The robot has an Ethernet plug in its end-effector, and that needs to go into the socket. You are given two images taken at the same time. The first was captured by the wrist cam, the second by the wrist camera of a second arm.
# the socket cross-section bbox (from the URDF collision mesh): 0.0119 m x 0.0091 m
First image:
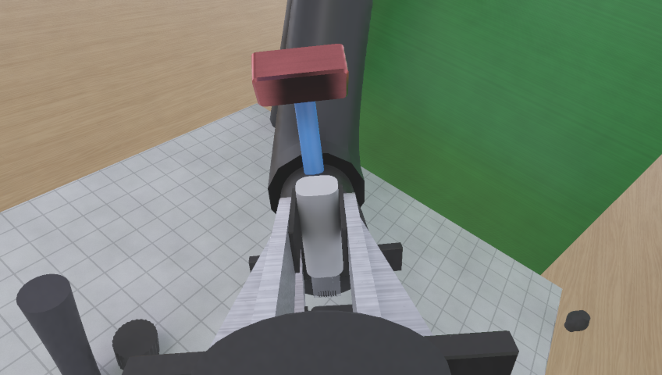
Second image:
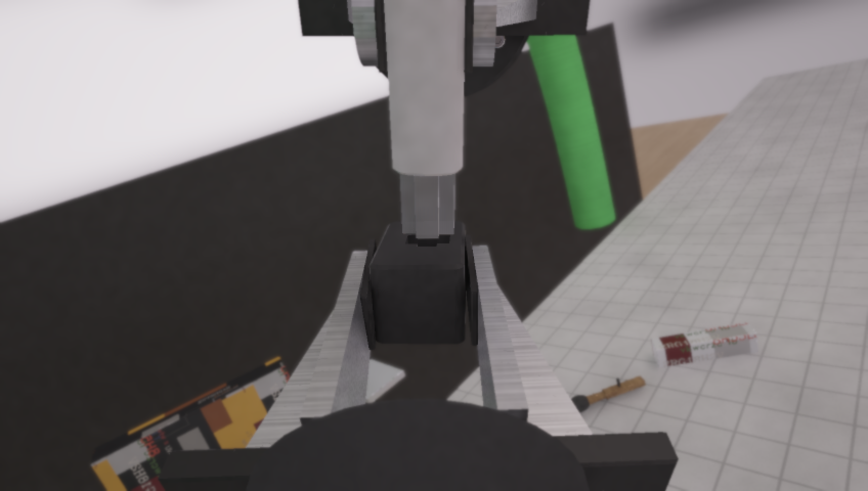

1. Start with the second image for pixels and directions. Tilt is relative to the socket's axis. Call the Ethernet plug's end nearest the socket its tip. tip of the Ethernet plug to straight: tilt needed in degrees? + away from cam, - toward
-7°
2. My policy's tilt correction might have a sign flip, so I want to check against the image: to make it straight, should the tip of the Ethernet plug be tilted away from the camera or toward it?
The tip should be tilted toward the camera.
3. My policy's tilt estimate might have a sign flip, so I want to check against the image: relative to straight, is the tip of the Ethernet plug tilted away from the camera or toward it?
The tip is tilted away from the camera.
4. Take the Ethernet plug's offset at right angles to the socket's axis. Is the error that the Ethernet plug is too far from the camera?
No
